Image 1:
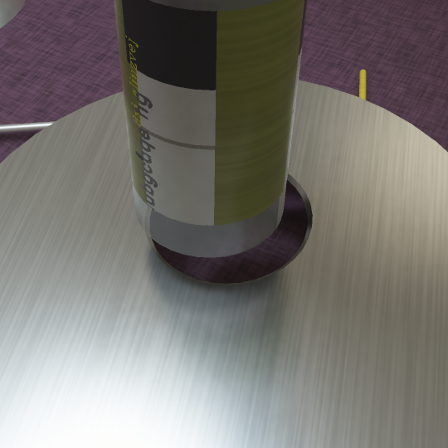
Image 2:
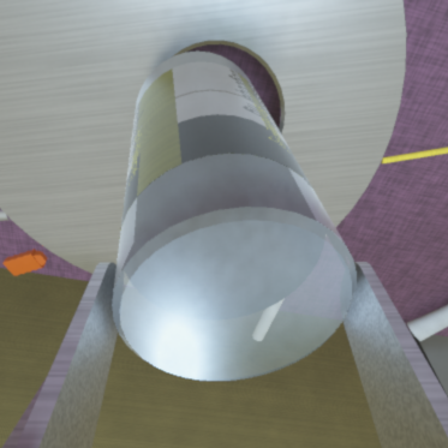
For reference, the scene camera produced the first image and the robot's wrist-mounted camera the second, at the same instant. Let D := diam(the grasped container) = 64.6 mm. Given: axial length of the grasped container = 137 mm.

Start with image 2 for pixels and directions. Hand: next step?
Swing the grasped container's tail end 6° left, pivoting on its leading end. Shift the grasped container 9.7 mm right and 4.5 mm away from the camera. Then guide it straight in.
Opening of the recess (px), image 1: (228, 215)
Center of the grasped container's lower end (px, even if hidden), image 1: (209, 205)
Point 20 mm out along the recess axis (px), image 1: (226, 186)
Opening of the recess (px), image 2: (215, 121)
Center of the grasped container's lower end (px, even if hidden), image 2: (197, 121)
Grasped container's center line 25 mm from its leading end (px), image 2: (201, 141)
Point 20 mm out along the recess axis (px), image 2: (216, 134)
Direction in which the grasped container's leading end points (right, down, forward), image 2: [-0.11, -0.69, 0.71]
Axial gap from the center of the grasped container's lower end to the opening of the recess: 16.1 mm
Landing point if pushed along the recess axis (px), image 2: (198, 111)
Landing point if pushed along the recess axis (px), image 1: (211, 228)

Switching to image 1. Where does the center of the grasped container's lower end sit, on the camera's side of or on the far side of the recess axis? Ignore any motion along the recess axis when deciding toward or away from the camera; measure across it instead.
Camera's side

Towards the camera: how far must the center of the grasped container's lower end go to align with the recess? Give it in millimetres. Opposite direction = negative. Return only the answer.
-7.0
